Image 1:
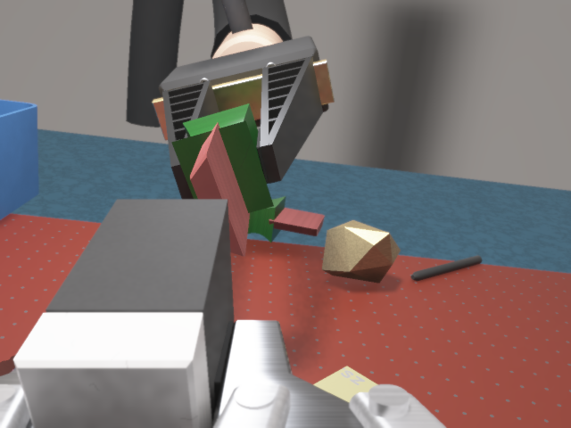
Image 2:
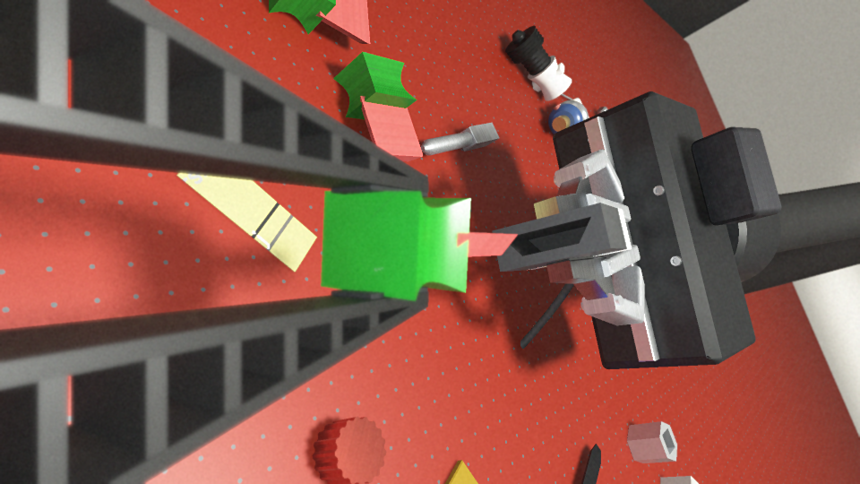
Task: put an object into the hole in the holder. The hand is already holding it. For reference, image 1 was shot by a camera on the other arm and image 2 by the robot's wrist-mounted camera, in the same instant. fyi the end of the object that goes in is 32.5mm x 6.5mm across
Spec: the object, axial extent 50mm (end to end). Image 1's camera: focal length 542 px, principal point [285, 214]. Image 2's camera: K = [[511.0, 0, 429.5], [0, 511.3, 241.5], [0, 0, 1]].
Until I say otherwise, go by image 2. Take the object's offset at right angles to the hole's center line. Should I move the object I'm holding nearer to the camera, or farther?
I should move it nearer.
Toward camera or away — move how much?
6 mm toward the camera.
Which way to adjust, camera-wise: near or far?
Near.
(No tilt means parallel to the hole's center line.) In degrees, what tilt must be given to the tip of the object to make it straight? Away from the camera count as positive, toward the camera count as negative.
+2°
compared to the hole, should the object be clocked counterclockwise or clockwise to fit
counterclockwise
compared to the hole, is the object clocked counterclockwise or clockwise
clockwise
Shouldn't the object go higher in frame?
Yes
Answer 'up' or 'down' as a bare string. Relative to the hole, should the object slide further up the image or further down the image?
up
